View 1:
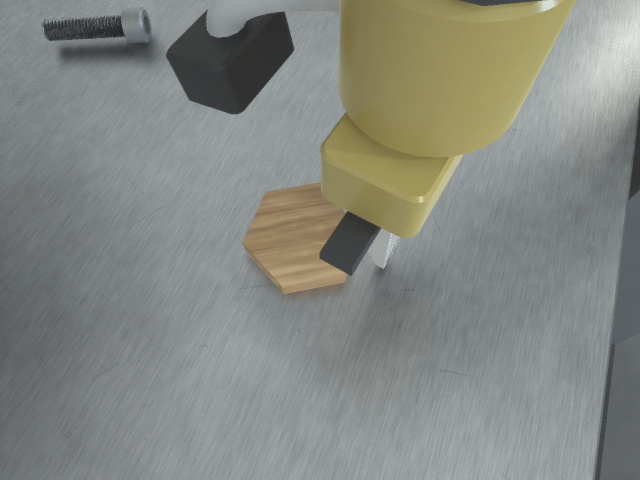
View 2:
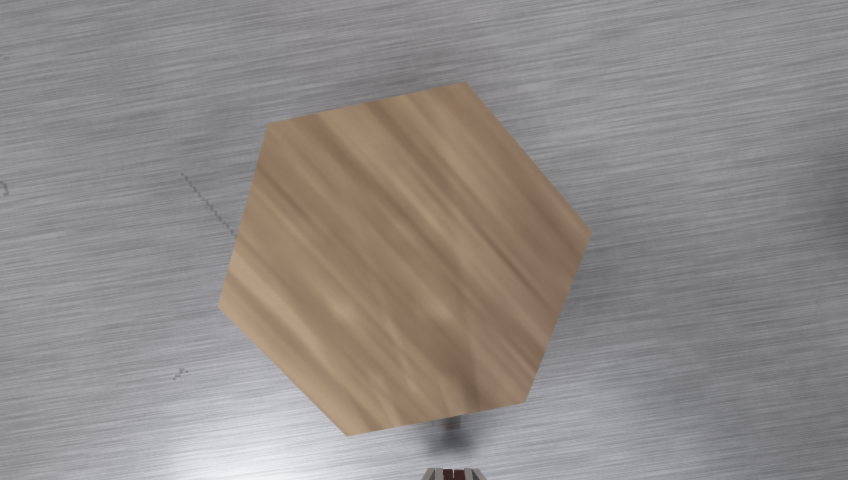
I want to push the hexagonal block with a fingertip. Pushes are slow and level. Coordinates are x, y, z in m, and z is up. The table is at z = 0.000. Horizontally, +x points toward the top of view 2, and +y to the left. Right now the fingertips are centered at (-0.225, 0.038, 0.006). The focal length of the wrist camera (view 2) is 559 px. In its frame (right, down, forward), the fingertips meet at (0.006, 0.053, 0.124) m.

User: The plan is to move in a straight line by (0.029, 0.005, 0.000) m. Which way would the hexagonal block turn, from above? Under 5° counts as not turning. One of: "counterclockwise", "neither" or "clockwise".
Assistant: neither
